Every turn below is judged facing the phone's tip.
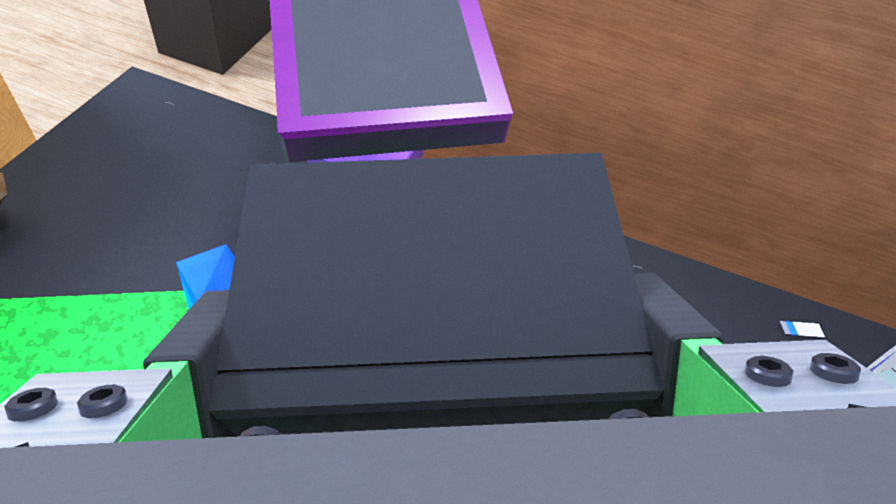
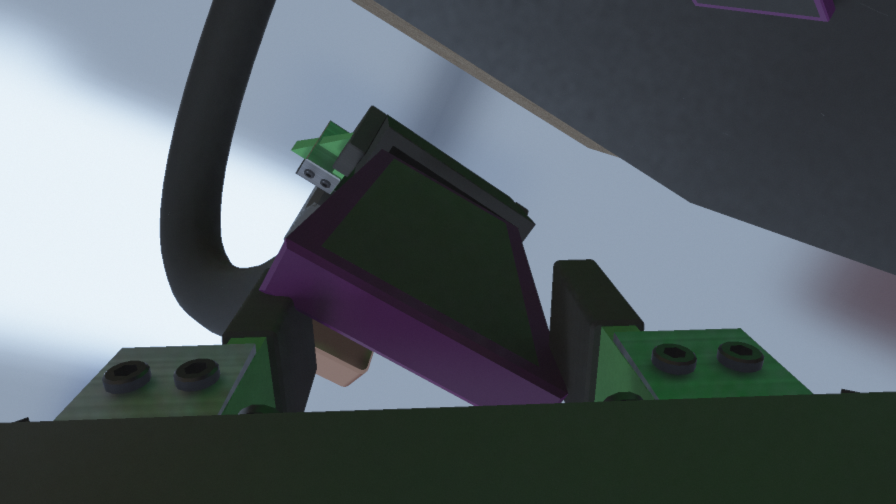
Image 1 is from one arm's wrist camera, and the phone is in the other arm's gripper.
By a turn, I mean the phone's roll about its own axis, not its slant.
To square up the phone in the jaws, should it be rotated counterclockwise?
No
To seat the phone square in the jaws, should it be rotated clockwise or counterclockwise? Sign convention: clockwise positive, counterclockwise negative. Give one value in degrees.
31
